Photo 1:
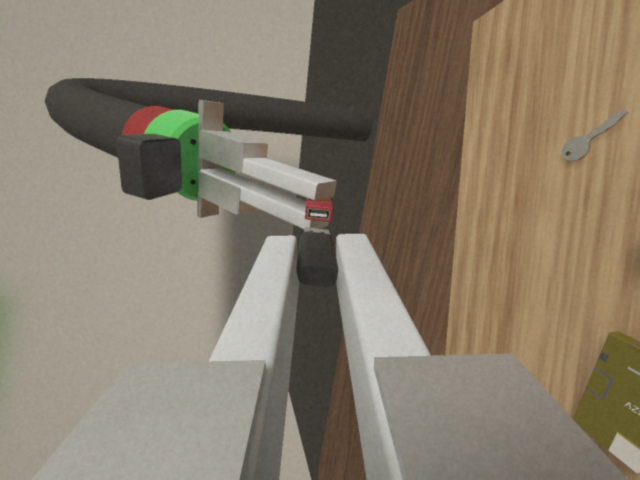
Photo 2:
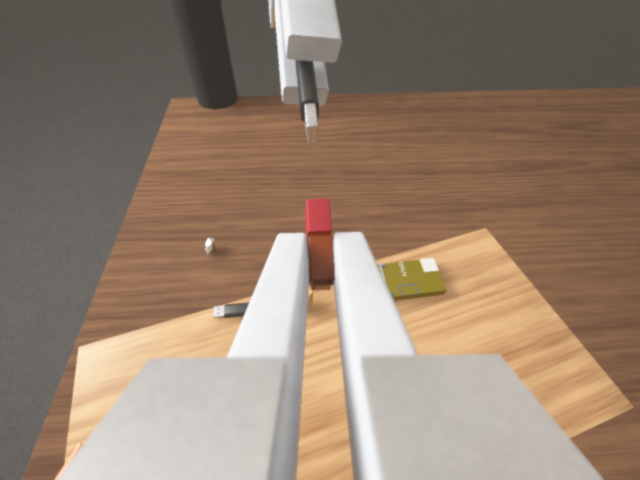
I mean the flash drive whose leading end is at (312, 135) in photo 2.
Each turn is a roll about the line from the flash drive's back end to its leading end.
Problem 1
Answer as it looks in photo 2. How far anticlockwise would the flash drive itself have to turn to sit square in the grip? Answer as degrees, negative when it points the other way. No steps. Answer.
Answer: -9
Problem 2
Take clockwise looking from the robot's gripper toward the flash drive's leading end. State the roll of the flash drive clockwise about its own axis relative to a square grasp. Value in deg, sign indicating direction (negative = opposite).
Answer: 9
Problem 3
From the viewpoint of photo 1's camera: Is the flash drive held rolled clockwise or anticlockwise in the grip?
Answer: clockwise
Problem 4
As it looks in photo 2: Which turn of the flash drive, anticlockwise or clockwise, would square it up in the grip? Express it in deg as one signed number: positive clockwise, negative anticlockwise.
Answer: 9
